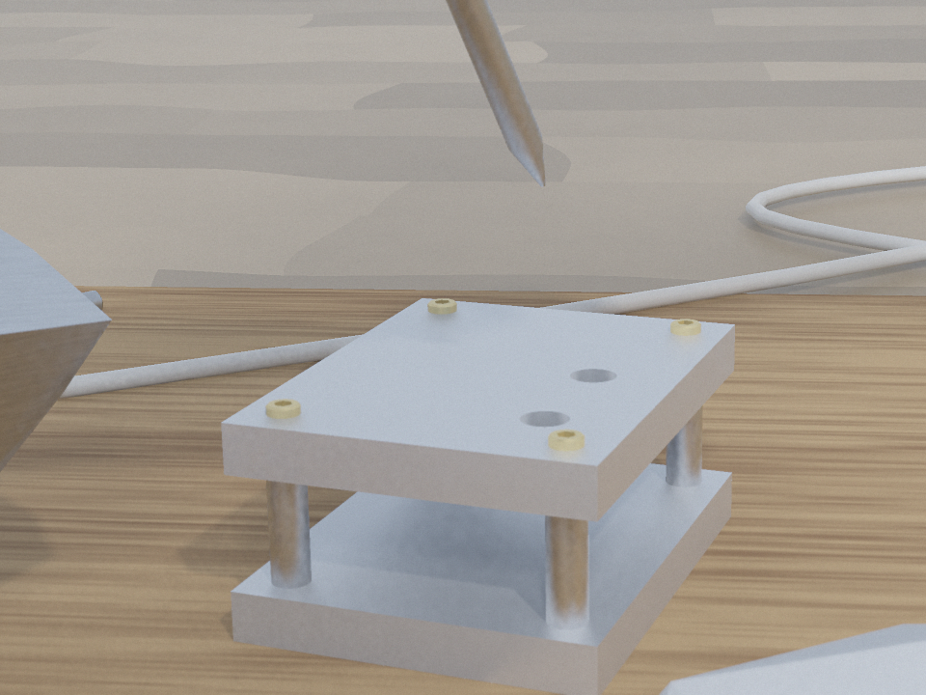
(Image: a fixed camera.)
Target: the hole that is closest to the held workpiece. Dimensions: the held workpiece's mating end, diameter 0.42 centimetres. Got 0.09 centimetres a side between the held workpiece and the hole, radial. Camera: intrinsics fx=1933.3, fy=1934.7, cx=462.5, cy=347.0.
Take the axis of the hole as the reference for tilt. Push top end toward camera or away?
away
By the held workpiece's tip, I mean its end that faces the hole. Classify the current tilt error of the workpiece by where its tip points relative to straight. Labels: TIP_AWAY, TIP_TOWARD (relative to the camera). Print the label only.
TIP_AWAY
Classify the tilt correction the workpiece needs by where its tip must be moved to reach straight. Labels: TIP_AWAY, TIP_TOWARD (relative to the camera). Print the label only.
TIP_TOWARD
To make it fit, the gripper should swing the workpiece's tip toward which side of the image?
Left
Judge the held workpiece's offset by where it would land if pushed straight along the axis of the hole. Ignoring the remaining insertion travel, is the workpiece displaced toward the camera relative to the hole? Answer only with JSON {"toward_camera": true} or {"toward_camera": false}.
{"toward_camera": false}
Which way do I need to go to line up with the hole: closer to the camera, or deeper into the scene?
Closer to the camera.
